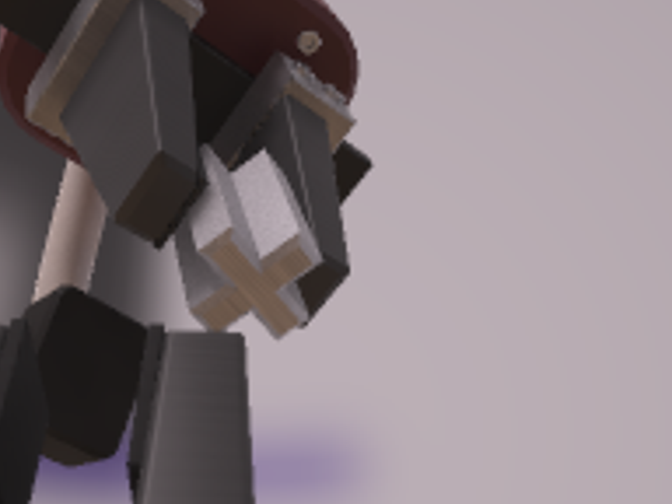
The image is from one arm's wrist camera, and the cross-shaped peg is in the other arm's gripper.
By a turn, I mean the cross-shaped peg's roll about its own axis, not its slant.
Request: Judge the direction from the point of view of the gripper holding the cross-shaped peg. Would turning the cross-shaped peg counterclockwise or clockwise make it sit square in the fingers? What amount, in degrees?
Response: clockwise, 18°
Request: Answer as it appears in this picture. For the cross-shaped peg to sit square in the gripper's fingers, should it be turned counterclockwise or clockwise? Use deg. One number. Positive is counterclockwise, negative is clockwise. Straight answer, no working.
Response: 18
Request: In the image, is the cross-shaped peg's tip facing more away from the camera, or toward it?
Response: toward
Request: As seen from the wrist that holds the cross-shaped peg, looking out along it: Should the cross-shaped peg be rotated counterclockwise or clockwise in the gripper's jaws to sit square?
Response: clockwise
